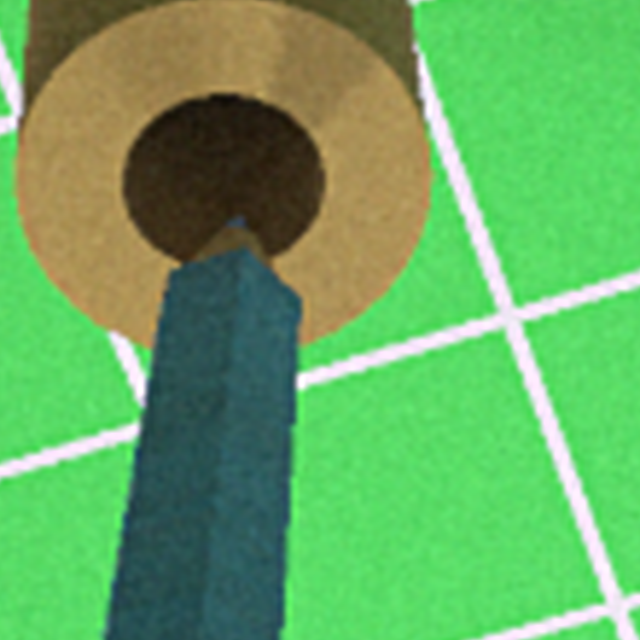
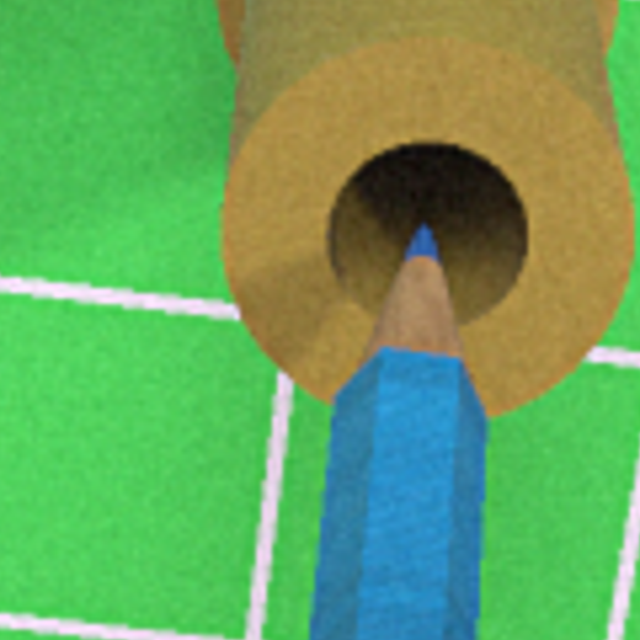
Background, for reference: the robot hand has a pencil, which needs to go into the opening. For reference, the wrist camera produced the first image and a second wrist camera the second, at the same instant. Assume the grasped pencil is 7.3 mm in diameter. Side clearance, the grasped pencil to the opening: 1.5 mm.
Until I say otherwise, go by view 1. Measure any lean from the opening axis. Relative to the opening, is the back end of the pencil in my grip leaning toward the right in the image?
No

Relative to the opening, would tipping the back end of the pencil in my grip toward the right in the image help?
Yes

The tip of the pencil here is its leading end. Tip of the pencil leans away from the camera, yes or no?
Yes

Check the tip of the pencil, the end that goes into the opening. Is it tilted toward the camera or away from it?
Away from it

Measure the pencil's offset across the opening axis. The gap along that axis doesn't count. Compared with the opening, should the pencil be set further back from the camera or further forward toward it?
Further forward

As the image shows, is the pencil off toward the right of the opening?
Yes
